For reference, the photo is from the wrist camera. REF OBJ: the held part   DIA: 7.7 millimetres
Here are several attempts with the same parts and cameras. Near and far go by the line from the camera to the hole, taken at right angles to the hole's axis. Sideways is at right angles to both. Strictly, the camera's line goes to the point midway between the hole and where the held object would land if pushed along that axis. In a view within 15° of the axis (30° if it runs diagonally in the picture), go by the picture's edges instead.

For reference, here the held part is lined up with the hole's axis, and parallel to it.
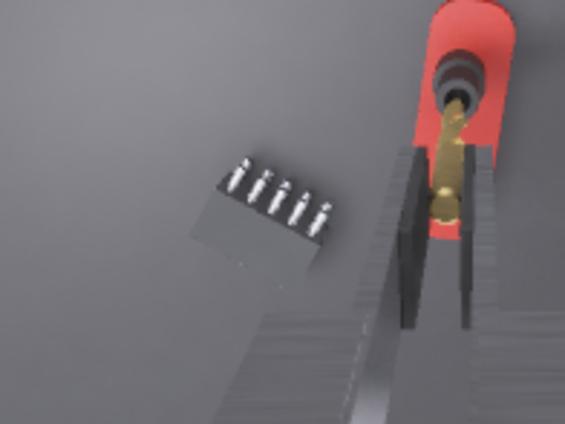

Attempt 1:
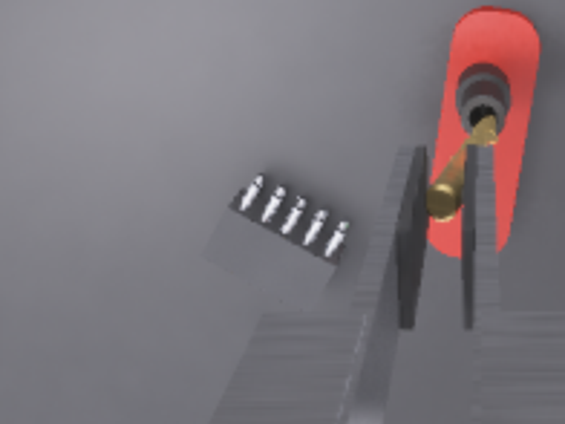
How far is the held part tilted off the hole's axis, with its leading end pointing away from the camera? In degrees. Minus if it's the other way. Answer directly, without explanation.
5

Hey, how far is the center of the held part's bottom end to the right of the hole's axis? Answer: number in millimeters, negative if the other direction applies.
1.9
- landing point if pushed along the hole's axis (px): (490, 128)

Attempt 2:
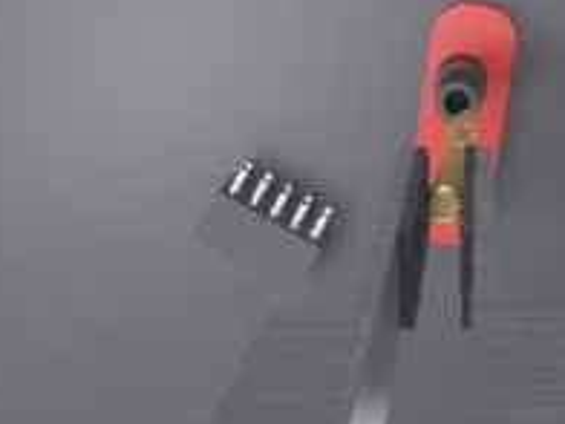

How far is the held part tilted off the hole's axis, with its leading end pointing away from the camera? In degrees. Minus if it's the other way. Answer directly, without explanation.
2

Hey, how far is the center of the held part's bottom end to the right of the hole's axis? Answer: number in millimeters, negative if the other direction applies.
3.7
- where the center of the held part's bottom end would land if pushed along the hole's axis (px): (468, 111)

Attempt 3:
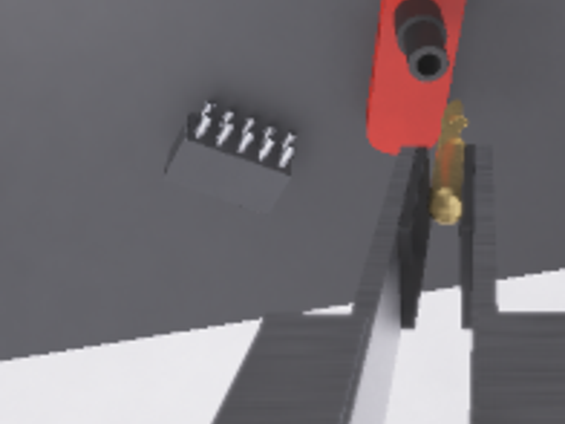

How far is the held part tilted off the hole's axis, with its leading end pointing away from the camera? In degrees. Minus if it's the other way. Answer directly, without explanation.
20

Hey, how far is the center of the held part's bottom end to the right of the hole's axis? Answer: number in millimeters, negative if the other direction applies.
4.5
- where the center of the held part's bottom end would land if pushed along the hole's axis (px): (441, 58)

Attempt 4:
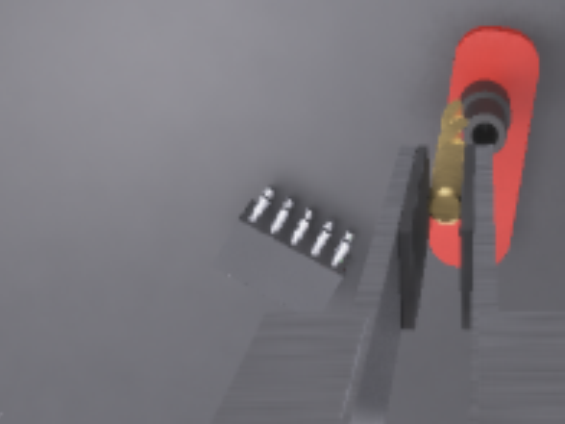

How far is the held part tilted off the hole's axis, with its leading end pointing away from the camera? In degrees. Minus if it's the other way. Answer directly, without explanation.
0

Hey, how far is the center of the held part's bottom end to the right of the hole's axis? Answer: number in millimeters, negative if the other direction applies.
-8.6
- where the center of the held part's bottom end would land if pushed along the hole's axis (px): (457, 103)

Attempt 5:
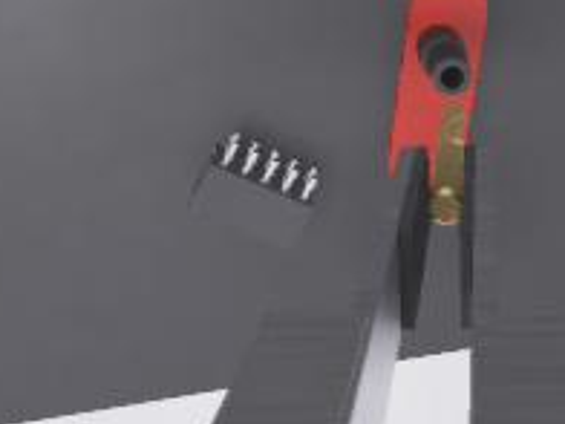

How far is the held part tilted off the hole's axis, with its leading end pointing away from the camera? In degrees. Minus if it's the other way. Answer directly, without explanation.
10

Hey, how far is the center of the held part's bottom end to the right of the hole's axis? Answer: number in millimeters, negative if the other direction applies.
-2.9
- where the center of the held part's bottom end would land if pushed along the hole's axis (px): (438, 65)

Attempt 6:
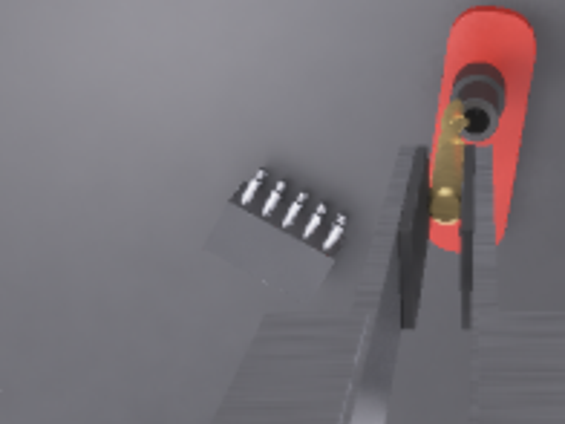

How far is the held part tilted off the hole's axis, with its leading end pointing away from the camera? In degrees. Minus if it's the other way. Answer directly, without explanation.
2

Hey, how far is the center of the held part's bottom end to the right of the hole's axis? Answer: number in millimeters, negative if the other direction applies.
-5.9
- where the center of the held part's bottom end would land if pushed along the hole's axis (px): (456, 110)

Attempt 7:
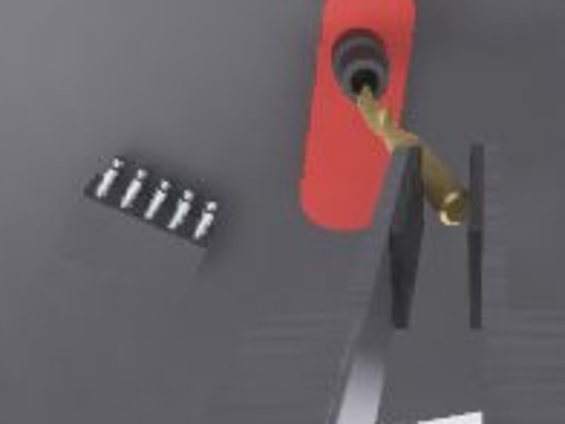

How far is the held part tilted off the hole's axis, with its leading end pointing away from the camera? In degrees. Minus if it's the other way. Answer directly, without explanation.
-6

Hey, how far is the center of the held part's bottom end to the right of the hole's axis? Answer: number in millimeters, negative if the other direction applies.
-0.9
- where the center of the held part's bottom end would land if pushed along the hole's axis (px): (364, 97)
